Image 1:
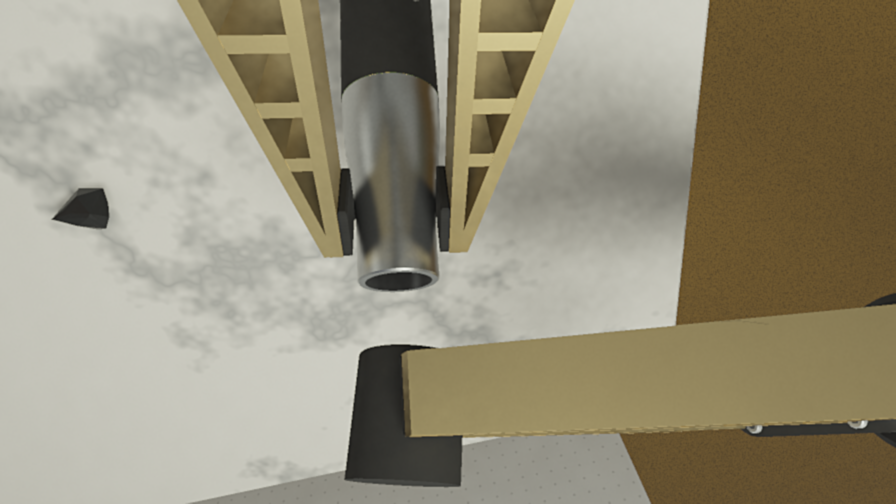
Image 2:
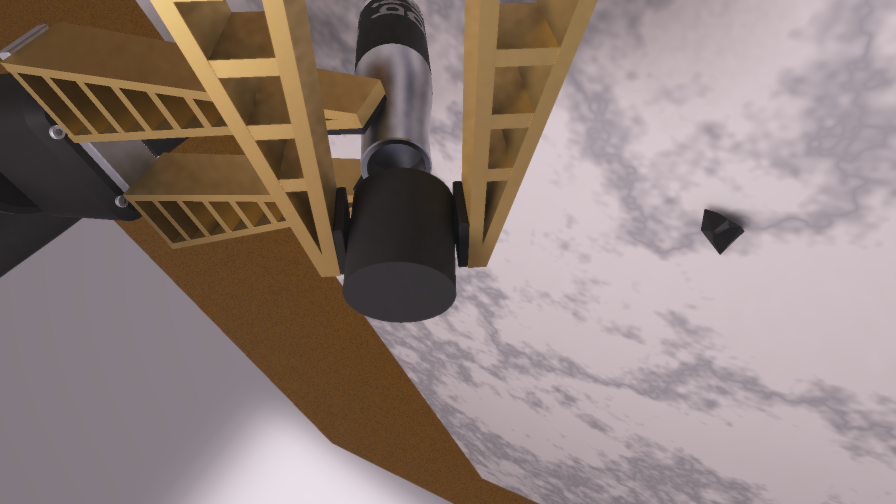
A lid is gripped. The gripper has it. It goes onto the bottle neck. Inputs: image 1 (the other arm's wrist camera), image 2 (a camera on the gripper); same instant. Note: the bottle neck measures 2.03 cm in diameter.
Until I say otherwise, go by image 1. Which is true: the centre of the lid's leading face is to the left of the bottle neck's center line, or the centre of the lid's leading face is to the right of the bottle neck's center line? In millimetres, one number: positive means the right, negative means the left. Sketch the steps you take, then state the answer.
Leading end at (412, 358), bottle neck at (398, 281)
Gap along the axis ≈ 18.7 mm
Pushed straight on, it lands at (408, 284)
Its miss has a component of 9.4 px to the right
Scale that way ≈ 4.02 px/mm
Offset = 9.4 / 4.02 = 2.3 mm
Answer: +2.3
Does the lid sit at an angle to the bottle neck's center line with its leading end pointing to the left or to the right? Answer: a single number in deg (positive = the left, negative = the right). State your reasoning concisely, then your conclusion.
Leading end at (412, 358)
20 mm back along its center line: (405, 445)
If it were straight, that would be at (416, 446)
The difference has a component of 11.2 px to the left
At about 4.41 px/mm, that's 11.2 / 4.41 = 2.5 mm
Its tail end leans asin(2.5 / 20) = 7° that way, so its leading end points to the right
Answer: -7
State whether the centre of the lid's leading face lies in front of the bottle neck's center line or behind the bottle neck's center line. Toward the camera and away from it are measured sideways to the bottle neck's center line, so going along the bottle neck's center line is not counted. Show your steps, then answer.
Image 1: leading end at (412, 358), bottle neck at (398, 281)
Image 2: leading end at (403, 202), bottle neck at (396, 168)
Let g be the gap along the axis, d the offset away from image 1's camera, and s the offset to the right in image 1
s ≈ 2.3 mm
In image 1 it looks 18.6 mm out along the axis: 0.96 g + 0.28 d = 18.6
In image 2 it looks 1.6 mm across the axis (right is positive): 0.95 d - 0.3 s = 1.6
Solving: g = 18.7 mm, d = 2.4 mm
Answer: behind
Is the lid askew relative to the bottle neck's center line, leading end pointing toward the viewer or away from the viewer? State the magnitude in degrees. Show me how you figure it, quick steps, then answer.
If it were straight, the lid would be seen about 82° from end-on
It's seen about 76° from end-on
Its tail end leans 82 - 76 = 6° toward the viewer, so its leading end points away from the viewer
Answer: 6° away
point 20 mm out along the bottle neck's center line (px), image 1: (402, 363)
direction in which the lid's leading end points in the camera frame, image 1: [0.05, -0.90, 0.43]
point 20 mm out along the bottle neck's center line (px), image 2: (398, 214)
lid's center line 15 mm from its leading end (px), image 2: (401, 249)
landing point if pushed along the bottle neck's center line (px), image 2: (401, 160)
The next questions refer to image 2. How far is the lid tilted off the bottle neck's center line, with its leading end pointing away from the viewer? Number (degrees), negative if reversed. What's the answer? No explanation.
-9
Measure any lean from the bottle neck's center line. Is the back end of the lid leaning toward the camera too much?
No
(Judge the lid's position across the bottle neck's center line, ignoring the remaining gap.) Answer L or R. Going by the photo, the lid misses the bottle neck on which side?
R
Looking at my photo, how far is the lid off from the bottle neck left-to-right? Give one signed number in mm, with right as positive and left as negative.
+1.6 mm
